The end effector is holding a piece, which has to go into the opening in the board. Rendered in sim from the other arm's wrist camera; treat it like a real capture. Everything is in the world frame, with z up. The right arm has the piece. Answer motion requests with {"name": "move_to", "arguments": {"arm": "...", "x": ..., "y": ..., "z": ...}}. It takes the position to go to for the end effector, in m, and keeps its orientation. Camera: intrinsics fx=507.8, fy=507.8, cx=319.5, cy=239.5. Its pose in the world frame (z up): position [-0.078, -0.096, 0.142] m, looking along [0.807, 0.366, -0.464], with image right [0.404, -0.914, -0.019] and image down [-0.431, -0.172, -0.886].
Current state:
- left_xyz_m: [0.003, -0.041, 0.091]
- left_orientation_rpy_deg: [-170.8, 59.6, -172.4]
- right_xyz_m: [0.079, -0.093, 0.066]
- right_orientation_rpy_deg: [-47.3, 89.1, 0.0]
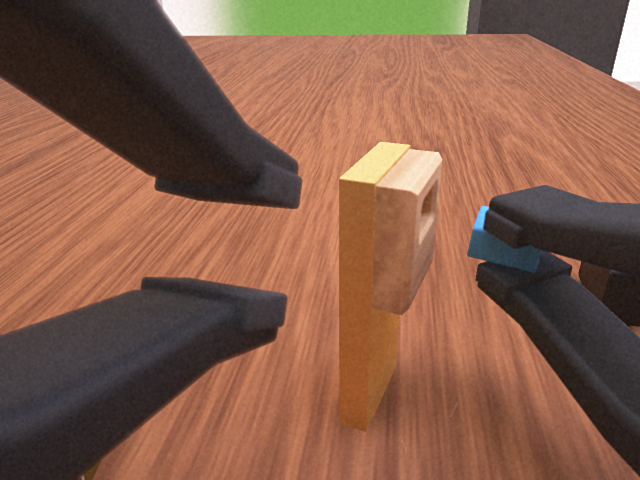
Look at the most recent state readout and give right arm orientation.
[-47.3, 89.1, 0.0]

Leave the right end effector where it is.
{"name": "move_to", "arguments": {"arm": "right", "x": 0.079, "y": -0.093, "z": 0.066}}
